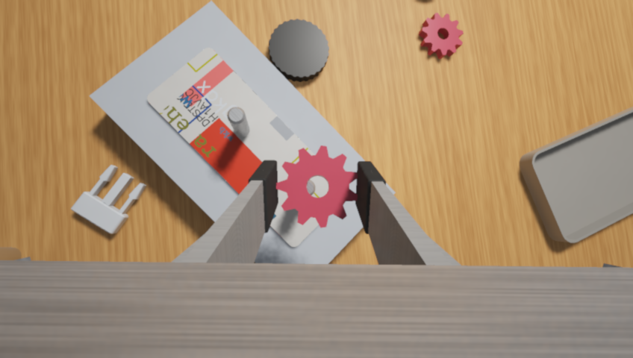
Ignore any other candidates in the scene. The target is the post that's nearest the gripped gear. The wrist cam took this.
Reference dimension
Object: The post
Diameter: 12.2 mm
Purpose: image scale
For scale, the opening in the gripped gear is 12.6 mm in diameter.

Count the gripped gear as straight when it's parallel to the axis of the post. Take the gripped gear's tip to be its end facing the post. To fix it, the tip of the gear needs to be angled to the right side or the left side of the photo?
It needs to be angled to the left side.
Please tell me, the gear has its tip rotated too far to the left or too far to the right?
Too far to the right.
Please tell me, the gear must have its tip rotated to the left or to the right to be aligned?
To the left.
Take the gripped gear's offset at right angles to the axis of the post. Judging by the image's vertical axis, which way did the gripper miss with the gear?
Down
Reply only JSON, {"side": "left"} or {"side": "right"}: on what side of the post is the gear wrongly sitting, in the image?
{"side": "right"}
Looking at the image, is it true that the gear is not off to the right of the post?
No
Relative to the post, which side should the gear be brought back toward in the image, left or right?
Left
